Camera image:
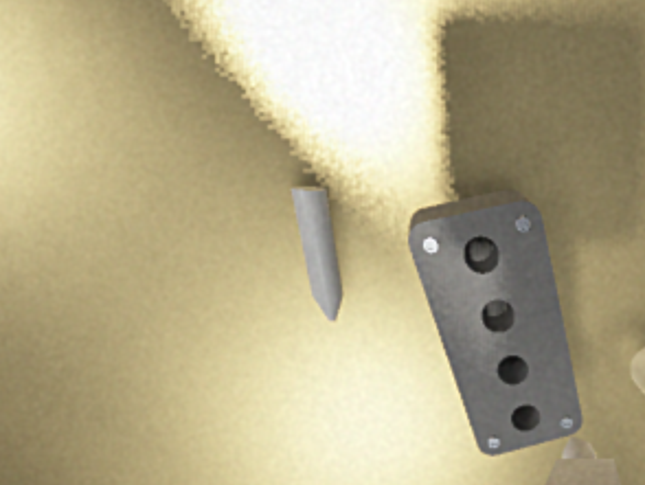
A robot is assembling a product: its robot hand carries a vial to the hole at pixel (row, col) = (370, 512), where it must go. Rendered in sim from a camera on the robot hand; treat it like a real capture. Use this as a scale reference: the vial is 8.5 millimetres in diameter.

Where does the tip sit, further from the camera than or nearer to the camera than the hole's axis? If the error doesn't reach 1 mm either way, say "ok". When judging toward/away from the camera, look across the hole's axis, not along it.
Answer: further
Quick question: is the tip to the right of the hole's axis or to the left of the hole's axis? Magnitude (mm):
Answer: 8.7 mm right
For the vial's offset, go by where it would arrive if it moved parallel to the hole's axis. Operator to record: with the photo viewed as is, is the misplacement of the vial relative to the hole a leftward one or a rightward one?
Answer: Rightward
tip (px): (572, 439)
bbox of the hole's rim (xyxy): [497, 355, 528, 384]
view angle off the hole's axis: 23°
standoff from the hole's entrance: 29.1 mm
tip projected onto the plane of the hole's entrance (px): (553, 395)
